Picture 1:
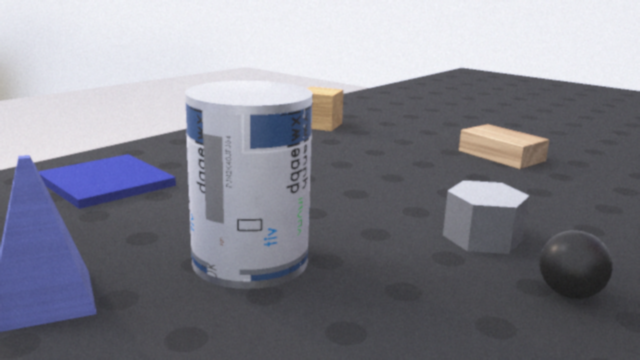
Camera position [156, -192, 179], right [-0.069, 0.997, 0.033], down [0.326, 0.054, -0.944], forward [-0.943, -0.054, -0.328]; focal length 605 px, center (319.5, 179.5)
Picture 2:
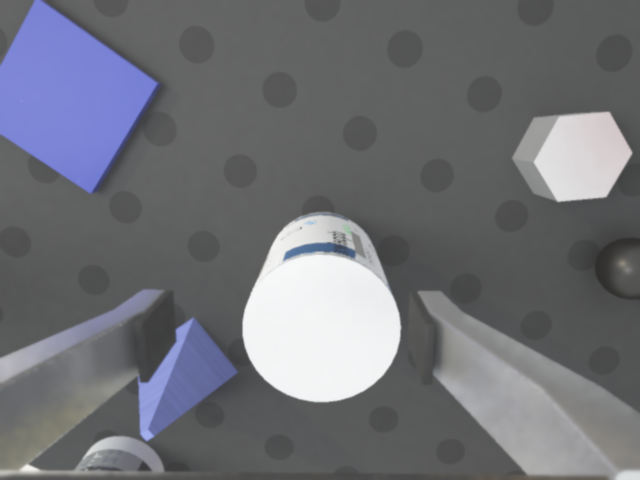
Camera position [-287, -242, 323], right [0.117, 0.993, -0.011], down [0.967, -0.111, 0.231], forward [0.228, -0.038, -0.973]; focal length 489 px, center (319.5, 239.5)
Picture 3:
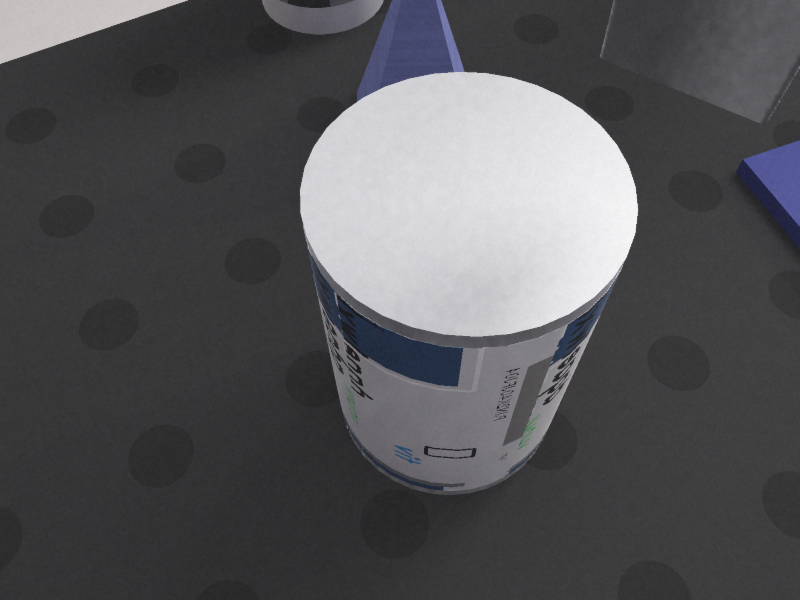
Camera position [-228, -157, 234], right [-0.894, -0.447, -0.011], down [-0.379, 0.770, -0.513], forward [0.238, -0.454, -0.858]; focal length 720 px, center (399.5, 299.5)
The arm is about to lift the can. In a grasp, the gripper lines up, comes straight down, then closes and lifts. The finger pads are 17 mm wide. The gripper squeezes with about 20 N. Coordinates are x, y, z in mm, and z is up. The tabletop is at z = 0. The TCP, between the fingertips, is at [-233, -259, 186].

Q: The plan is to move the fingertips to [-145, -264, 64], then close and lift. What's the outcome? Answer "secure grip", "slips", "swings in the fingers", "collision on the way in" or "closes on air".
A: closes on air
